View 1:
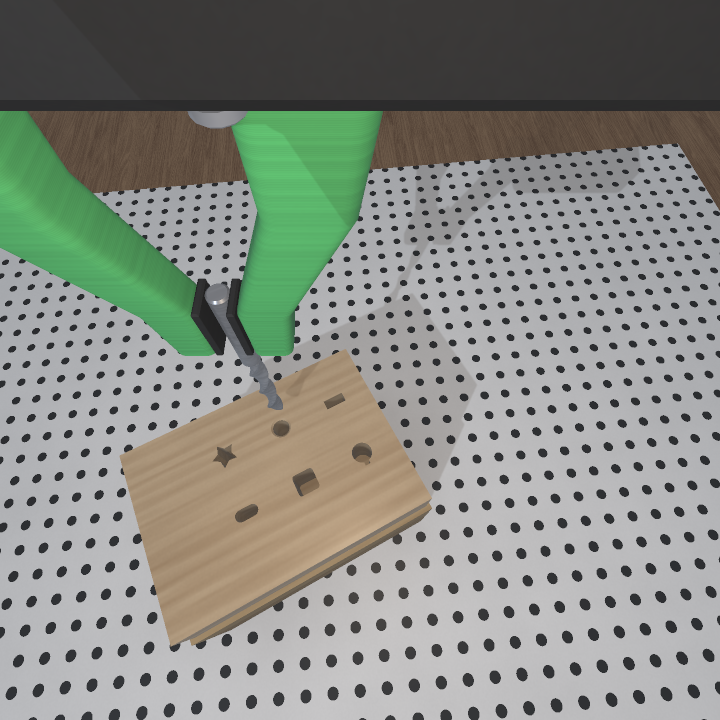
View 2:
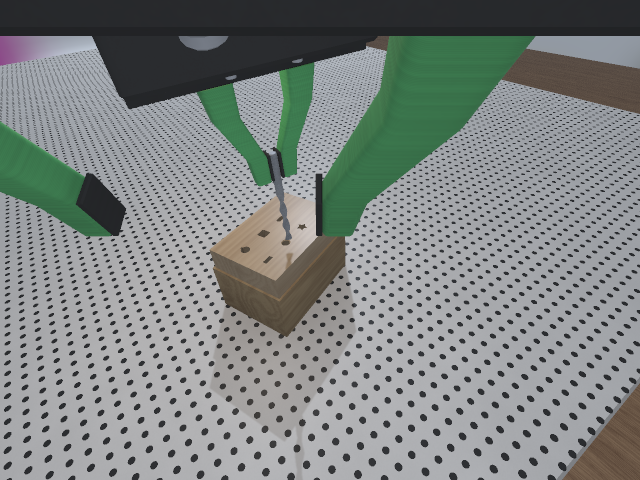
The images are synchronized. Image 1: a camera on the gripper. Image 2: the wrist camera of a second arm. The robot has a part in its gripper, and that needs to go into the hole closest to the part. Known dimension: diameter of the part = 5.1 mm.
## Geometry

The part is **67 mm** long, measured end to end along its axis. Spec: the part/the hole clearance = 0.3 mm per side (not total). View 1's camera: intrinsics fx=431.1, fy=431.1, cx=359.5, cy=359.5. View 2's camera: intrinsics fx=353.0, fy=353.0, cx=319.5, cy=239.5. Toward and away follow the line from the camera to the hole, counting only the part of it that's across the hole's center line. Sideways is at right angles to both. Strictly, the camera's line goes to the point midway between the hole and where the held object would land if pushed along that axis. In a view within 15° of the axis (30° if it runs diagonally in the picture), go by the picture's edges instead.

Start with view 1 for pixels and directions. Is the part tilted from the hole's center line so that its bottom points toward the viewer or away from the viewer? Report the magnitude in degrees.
away, 1°

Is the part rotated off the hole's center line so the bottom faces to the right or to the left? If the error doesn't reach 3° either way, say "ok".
ok

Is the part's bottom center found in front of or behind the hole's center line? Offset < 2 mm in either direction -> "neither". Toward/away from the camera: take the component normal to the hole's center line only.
behind

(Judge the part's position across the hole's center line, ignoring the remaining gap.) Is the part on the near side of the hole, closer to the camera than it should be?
No
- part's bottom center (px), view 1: [276, 406]
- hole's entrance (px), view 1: [281, 427]
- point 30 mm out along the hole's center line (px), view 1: [260, 395]
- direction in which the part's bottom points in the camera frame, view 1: [0.00, 0.43, 0.90]
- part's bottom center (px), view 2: [288, 238]
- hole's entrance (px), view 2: [285, 242]
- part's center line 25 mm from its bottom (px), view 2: [283, 210]
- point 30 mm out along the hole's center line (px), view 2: [280, 209]
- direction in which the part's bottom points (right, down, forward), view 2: [0.09, 0.75, 0.66]
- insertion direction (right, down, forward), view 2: [0.06, 0.75, 0.65]
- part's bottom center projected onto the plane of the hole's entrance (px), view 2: [289, 246]
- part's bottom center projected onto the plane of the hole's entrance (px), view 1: [280, 413]

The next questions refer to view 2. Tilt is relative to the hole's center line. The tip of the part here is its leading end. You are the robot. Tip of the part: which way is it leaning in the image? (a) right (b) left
a

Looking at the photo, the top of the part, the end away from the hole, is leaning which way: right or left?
left
